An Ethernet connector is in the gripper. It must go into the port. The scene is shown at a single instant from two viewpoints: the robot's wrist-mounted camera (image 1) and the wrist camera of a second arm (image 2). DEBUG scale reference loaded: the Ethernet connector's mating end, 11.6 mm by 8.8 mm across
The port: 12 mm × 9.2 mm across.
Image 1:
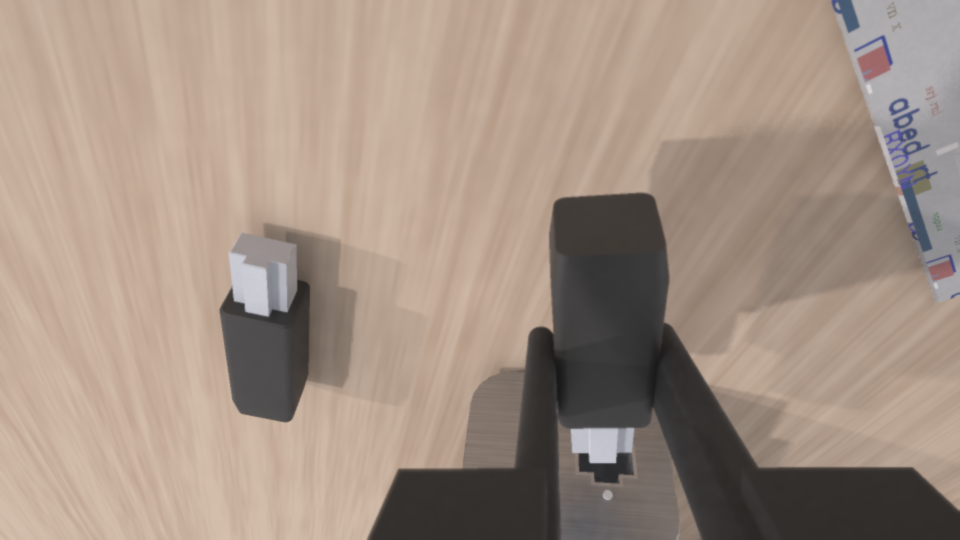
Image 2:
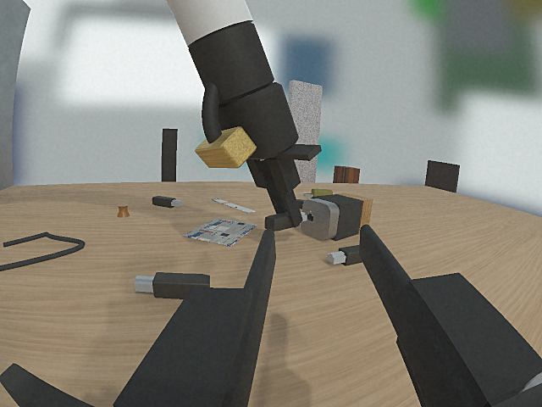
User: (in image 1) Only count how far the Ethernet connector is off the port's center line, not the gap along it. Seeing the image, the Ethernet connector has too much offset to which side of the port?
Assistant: The left
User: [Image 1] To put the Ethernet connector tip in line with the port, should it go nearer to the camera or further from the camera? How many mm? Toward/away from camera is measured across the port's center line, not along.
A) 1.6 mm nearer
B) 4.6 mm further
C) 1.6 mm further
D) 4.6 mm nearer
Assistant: B
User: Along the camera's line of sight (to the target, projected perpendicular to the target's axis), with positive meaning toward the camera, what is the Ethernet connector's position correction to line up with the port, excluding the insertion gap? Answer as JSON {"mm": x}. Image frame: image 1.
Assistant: {"mm": -4.6}
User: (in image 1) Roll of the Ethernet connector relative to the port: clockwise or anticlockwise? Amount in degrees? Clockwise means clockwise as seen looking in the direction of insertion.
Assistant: 2° anticlockwise
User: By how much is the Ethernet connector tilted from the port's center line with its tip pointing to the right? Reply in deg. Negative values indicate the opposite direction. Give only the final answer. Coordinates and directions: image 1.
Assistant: +5
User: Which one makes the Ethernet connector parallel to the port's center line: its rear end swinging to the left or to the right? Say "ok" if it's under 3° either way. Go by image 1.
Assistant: right
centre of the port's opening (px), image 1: [605, 459]
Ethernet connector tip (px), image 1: [600, 438]
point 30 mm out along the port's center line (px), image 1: [621, 379]
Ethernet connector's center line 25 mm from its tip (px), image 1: [602, 362]
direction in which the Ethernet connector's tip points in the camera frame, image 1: [0.12, 0.73, 0.68]
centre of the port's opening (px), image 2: [309, 218]
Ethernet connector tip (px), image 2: [303, 216]
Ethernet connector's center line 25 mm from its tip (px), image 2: [289, 219]
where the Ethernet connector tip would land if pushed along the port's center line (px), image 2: [311, 215]
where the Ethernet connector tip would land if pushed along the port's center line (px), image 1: [593, 475]
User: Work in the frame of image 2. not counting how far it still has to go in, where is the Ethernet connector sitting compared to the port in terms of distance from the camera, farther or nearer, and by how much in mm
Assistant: nearer, 4.1 mm
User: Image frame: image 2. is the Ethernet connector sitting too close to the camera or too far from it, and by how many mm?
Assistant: too close to the camera, 4.1 mm
